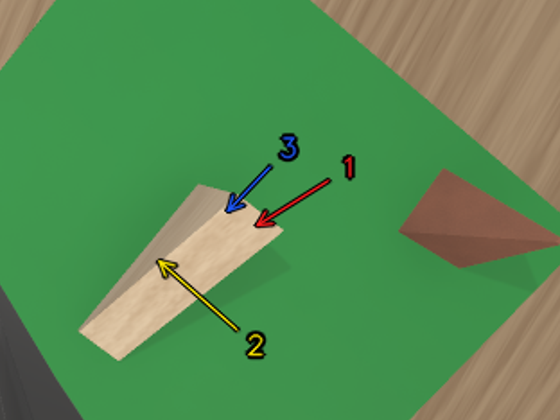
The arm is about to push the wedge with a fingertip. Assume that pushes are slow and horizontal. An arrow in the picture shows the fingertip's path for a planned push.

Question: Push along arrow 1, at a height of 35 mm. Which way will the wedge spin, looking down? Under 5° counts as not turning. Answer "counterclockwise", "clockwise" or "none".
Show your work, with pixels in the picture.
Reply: The push goes from [328, 180] to [257, 225].
In the picture, it goes mostly left.
The center of mass is at [185, 258]. Projected to the push's height, it's at [200, 267].
The push's line passes through the center of mass.
Pushing left, through the center of mass, slides it with almost no turn.
Answer: none
